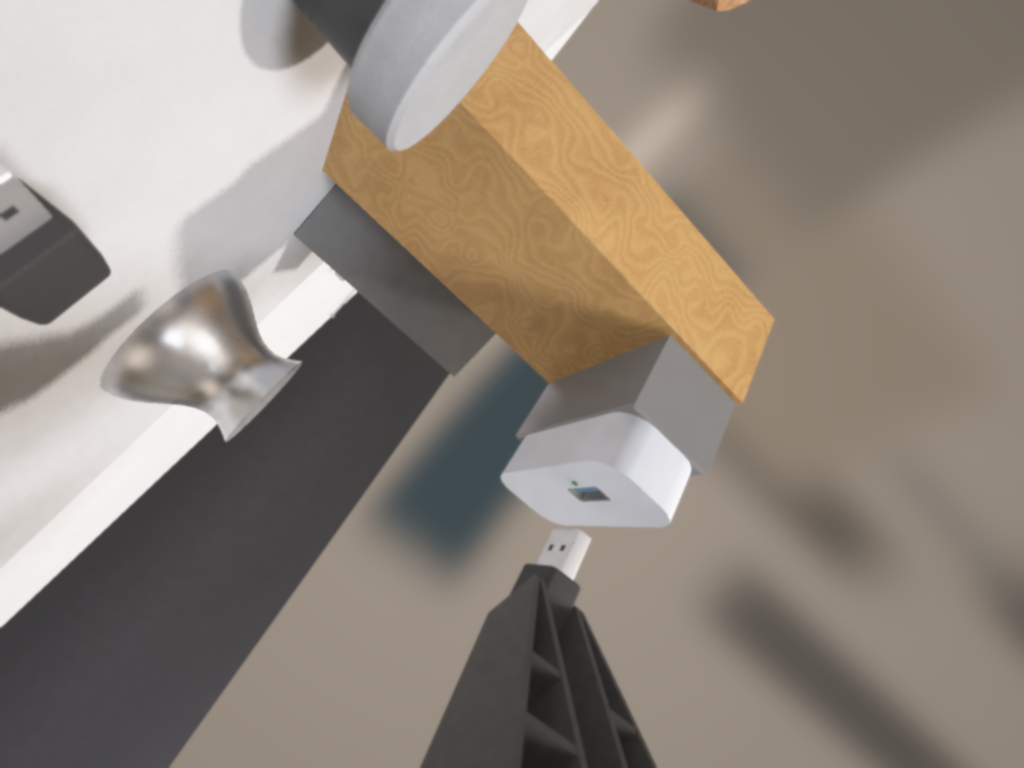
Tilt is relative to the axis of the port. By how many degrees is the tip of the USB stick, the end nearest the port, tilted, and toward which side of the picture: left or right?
2° to the left
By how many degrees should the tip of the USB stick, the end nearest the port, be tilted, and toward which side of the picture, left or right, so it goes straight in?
2° to the right
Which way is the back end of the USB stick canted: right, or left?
It's canted right.
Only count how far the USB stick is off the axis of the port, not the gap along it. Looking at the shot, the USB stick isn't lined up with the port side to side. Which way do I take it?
Left
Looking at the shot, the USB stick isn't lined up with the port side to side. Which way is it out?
Right
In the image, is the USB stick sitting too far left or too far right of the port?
Right
